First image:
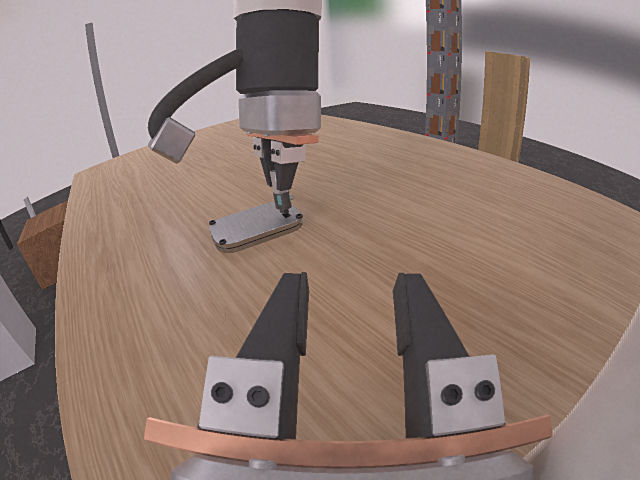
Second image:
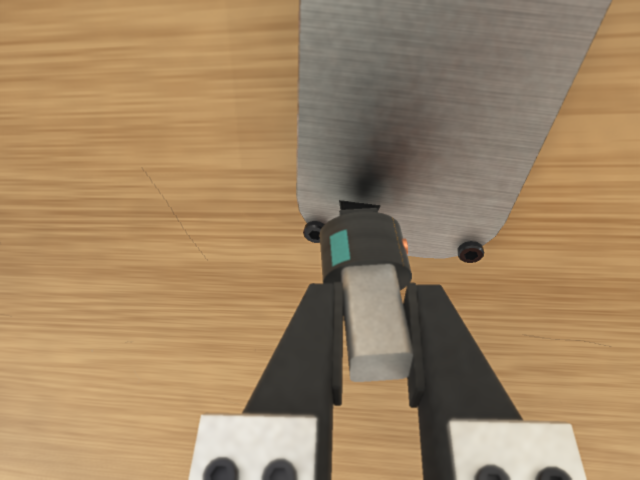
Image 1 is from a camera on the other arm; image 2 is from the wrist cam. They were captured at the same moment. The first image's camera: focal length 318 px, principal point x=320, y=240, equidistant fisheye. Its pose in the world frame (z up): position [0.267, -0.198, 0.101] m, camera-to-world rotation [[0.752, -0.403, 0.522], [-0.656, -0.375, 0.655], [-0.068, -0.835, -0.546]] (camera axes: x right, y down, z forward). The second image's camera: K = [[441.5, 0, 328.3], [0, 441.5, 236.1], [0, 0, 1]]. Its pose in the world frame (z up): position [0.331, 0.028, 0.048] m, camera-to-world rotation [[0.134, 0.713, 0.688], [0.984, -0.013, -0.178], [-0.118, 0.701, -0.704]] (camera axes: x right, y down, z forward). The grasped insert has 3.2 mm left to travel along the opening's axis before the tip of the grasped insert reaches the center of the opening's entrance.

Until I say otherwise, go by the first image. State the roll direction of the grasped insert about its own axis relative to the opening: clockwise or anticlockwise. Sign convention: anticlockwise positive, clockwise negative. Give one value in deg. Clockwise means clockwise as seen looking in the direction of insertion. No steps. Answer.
5

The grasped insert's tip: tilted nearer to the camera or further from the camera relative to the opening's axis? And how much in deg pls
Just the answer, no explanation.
Nearer, 10°

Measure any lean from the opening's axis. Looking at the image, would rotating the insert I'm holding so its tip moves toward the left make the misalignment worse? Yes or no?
No

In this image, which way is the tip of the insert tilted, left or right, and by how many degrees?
Right, 3 degrees

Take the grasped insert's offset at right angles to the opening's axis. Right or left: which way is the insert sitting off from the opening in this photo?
left

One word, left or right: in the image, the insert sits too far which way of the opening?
left
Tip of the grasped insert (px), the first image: x=284, y=212
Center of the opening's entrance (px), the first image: x=286, y=215
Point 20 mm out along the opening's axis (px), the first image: x=283, y=195
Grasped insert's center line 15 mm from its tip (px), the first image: x=281, y=196
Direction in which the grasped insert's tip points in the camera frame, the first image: [0.14, 0.91, 0.40]
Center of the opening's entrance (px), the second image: x=358, y=212
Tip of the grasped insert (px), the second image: x=357, y=216
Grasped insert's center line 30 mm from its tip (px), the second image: x=374, y=325
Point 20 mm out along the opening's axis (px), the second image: x=351, y=274
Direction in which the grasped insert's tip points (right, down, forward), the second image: [-0.06, -0.72, 0.69]
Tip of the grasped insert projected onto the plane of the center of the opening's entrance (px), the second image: x=358, y=208
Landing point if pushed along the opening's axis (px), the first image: x=285, y=215

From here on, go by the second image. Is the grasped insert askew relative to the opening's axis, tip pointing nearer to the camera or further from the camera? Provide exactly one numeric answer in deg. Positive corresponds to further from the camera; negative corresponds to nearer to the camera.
-1
